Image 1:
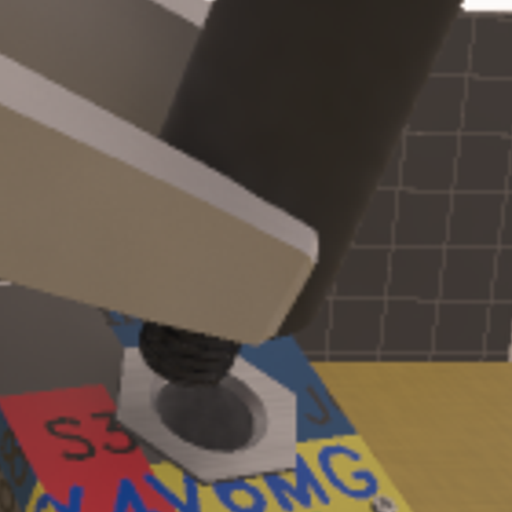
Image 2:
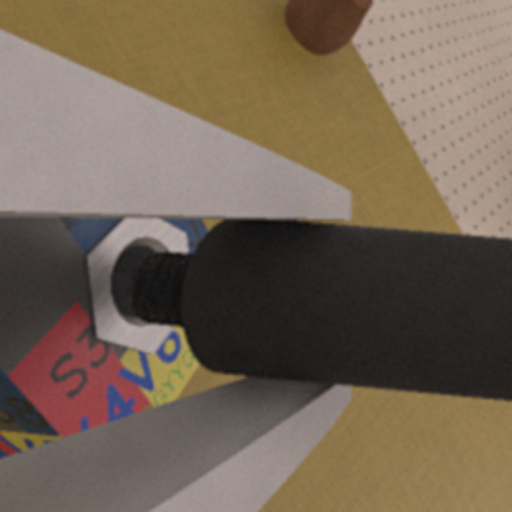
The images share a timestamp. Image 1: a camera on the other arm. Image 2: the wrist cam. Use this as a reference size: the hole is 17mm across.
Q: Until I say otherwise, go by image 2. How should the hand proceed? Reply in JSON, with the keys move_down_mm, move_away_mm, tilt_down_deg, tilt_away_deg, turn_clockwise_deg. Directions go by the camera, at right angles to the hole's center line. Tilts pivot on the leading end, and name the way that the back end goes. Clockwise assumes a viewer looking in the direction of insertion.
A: {"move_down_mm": -1.2, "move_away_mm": 7.1, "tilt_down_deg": -3, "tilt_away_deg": 0, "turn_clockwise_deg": 0}

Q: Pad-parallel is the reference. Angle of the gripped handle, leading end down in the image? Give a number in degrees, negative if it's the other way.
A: -3
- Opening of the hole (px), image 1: (208, 406)
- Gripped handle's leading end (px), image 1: (183, 354)
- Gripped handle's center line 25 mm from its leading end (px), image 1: (233, 239)
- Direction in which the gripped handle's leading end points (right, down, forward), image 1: [-0.24, 0.65, 0.72]
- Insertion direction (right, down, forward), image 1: [-0.26, 0.68, 0.69]
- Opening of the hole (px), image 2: (145, 281)
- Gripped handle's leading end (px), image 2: (154, 287)
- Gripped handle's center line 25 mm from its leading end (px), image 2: (256, 296)
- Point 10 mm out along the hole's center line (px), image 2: (182, 282)
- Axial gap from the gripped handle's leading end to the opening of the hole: 8.7 mm
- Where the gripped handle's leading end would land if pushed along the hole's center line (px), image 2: (121, 286)
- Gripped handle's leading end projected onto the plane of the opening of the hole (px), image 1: (167, 393)
